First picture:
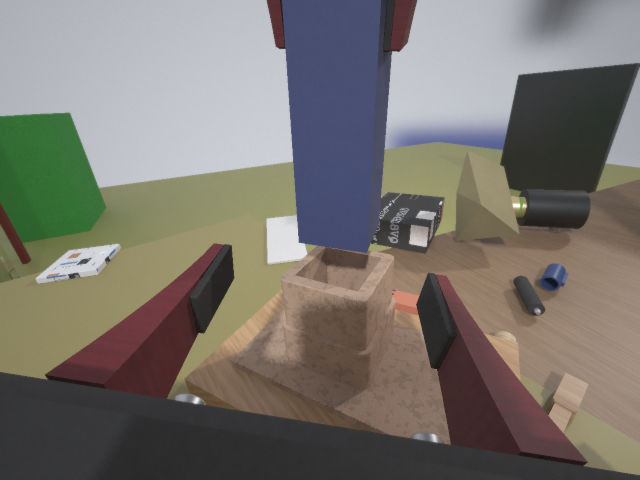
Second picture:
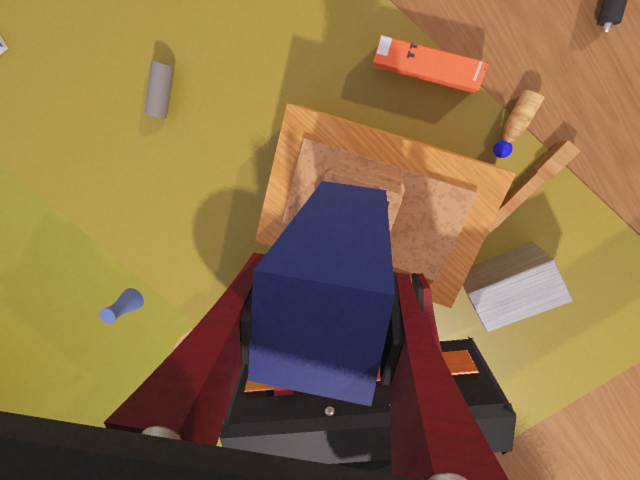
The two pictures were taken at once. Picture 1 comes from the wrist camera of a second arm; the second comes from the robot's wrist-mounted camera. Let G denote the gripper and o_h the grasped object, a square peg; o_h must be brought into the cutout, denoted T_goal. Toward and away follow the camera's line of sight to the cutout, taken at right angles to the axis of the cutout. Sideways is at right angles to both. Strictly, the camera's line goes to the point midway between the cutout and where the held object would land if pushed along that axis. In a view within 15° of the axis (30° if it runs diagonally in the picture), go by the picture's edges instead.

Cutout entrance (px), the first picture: (339, 266)
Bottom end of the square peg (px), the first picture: (341, 232)
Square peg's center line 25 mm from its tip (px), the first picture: (341, 180)
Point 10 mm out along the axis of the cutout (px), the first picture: (339, 247)
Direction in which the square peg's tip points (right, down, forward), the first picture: [0.03, 0.88, 0.47]
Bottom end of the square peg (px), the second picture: (349, 216)
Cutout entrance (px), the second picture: (351, 220)
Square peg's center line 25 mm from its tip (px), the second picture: (344, 233)
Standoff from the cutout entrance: 1.49 cm
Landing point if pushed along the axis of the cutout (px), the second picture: (352, 209)
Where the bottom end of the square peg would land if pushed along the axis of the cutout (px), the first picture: (341, 260)

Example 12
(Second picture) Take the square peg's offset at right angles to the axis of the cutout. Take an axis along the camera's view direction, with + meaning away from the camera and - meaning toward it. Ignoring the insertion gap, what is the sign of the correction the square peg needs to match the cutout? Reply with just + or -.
+

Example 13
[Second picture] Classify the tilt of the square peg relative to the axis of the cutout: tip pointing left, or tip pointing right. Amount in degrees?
2.9° left

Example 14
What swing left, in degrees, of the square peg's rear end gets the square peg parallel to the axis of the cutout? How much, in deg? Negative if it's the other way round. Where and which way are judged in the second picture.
2.9

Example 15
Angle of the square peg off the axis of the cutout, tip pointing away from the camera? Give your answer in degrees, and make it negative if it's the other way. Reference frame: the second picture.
-1.4

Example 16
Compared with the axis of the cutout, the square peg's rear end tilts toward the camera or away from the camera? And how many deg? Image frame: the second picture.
1.4° away

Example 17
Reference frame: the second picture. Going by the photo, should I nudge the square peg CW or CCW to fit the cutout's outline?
Nudge it 9.2° CW.

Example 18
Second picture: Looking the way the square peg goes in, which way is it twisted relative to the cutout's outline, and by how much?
Counterclockwise, 9.2°
